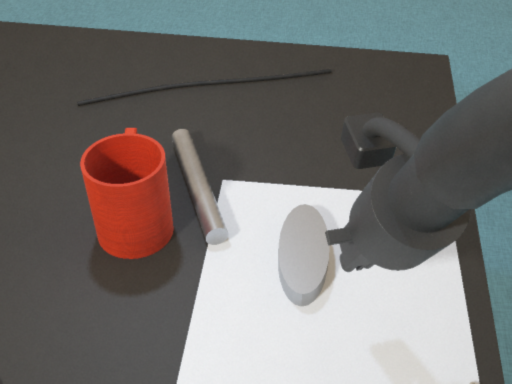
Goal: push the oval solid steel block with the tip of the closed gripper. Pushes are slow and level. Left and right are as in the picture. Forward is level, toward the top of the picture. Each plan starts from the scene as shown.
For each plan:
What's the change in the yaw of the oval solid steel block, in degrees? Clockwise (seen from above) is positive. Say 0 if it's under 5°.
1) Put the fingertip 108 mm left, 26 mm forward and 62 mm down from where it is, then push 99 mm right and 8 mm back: -44
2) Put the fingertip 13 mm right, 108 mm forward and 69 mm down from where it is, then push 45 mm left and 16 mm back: -18
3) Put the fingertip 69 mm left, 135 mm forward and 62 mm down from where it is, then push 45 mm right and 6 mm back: 25
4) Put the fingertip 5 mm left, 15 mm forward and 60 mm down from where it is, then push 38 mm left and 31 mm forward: 27
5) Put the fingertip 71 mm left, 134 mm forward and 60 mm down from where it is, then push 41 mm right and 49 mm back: 31
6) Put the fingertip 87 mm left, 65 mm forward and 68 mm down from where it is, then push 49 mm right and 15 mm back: -39
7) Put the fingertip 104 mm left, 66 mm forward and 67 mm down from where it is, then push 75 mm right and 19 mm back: -45
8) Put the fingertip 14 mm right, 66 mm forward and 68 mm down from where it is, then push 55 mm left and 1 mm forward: 0
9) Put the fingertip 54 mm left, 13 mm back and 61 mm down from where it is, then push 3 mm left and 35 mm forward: 0
